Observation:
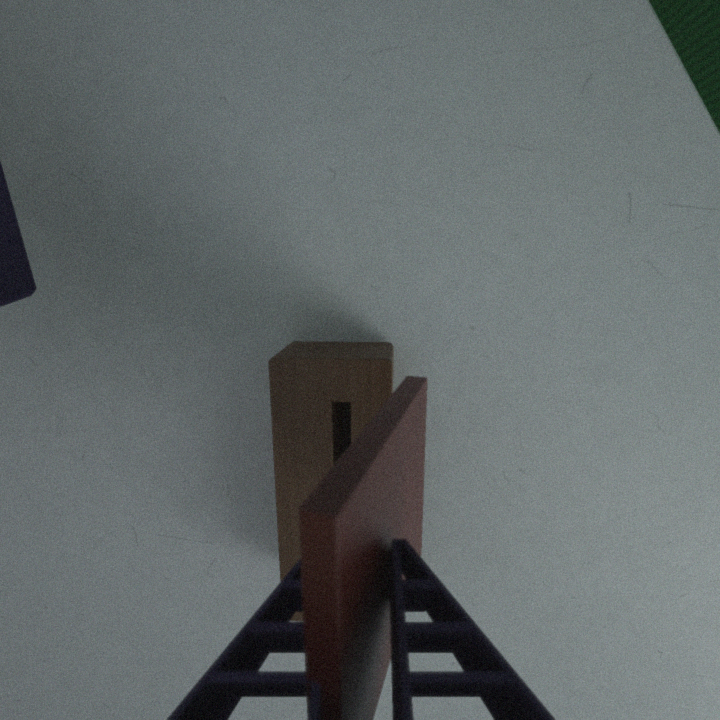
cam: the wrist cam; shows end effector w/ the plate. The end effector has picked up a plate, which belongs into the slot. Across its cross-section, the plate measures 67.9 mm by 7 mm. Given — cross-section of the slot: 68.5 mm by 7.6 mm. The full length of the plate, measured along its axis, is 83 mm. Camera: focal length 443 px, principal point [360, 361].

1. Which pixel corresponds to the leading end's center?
[414, 468]

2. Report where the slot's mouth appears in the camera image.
[342, 479]

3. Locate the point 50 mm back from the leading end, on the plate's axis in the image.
[374, 560]

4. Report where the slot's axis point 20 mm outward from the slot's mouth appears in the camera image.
[335, 505]

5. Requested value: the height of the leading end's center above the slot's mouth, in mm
23 mm

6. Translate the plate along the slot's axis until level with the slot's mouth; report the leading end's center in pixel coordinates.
[413, 442]

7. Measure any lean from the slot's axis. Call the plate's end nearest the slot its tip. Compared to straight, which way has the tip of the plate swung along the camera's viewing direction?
Toward the camera

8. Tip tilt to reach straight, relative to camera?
2.3° away from the camera.

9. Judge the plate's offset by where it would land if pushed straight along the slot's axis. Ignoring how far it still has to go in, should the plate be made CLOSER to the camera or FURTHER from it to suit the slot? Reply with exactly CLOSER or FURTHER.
FURTHER

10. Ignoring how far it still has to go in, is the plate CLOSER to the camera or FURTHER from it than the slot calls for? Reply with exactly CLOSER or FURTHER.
CLOSER

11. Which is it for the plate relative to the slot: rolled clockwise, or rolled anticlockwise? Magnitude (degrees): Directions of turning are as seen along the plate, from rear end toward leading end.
clockwise, 0.3°
